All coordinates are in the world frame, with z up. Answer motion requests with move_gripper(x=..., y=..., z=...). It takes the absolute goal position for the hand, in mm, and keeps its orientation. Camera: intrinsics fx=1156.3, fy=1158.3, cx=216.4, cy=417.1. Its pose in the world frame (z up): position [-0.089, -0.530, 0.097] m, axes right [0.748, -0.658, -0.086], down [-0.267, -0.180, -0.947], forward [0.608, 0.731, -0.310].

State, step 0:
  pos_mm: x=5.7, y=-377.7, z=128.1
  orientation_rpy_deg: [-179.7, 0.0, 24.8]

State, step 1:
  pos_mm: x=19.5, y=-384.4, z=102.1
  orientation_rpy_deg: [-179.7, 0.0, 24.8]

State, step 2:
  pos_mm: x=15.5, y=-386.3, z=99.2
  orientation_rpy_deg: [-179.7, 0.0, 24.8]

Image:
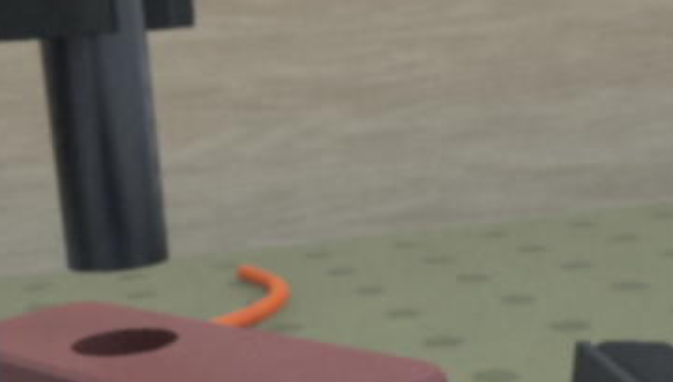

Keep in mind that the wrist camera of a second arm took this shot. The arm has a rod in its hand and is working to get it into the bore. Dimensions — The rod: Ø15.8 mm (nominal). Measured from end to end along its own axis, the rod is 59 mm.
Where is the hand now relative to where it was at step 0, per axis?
x=9.8, y=-8.6, z=-28.9
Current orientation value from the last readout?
[-179.7, 0.0, 24.8]
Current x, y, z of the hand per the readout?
x=15.5, y=-386.3, z=99.2
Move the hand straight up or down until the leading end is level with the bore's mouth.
move_gripper(x=15.5, y=-386.3, z=86.6)
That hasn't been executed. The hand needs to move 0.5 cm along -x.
move_gripper(x=10.5, y=-386.3, z=99.2)
